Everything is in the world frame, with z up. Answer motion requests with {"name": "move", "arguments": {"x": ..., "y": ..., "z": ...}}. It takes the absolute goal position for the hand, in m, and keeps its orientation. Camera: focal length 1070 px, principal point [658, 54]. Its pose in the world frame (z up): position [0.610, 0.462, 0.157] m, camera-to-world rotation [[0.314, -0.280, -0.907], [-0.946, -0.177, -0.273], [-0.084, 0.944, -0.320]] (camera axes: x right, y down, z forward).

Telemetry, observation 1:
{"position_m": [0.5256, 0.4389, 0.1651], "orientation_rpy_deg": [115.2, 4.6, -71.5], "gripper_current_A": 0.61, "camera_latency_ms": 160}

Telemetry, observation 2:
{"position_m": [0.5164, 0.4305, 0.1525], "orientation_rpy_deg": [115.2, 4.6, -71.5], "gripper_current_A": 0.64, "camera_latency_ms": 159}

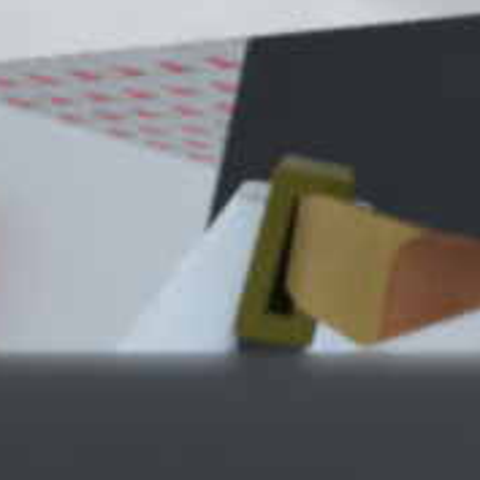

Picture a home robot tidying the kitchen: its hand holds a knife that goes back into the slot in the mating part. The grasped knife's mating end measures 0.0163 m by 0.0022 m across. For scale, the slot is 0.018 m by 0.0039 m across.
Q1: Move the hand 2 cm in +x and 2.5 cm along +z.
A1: {"name": "move", "arguments": {"x": 0.5364, "y": 0.4305, "z": 0.1775}}

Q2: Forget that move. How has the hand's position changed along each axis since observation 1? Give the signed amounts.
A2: [-0.0092, -0.0084, -0.0126]

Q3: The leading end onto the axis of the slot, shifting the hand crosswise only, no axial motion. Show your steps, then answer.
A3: Now at [0.5164, 0.4305, 0.1525]
Move by [-0.0008, 0.0001, 0.0030]
x: 0.5164 - 0.0008 = 0.5156
y: 0.4305 + 0.0001 = 0.4306
z: 0.1525 + 0.0030 = 0.1555
Answer: {"name": "move", "arguments": {"x": 0.5156, "y": 0.4306, "z": 0.1555}}
